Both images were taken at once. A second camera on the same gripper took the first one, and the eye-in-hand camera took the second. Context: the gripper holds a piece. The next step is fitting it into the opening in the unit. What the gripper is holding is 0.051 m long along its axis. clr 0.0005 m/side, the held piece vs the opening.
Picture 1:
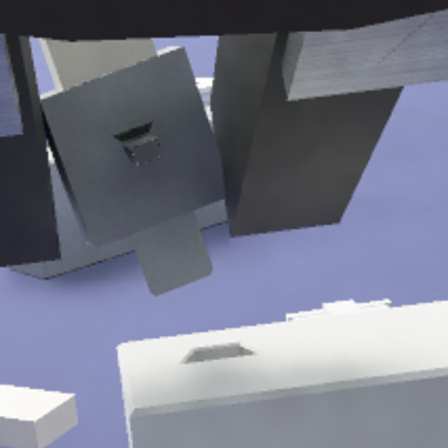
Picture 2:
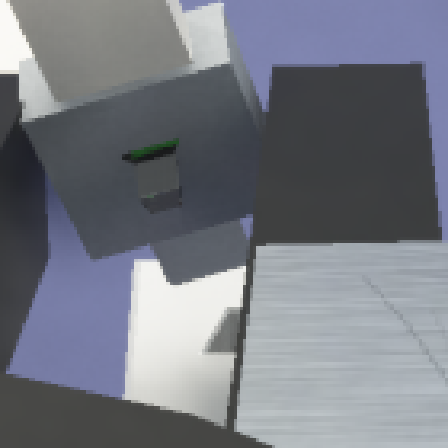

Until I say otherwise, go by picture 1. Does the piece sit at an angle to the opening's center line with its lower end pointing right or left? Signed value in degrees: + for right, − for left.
12.9

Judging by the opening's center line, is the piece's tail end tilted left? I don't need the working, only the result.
yes

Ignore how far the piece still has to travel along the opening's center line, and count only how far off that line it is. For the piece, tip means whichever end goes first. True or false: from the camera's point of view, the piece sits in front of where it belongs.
False

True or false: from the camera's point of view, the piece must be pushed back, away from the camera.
False

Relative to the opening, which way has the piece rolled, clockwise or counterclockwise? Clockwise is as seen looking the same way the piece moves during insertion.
counterclockwise
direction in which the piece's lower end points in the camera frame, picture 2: [0.22, 0.74, 0.64]
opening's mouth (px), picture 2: (258, 329)
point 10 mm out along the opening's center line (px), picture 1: (211, 274)
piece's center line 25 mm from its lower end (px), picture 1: (111, 86)
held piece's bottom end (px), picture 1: (180, 283)

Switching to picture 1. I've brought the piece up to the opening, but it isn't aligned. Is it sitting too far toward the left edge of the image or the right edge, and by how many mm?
The left edge, 3.8 mm

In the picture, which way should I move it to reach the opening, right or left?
right

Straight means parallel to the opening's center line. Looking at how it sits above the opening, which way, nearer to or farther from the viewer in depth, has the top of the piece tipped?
Away from the viewer

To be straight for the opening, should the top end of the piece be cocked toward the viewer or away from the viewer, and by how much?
Toward the viewer, 3.4°
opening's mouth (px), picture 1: (218, 351)
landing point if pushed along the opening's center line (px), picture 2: (219, 315)
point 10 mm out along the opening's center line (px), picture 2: (252, 267)
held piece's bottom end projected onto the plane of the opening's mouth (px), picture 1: (187, 351)
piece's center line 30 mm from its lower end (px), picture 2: (109, 33)
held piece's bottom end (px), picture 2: (213, 261)
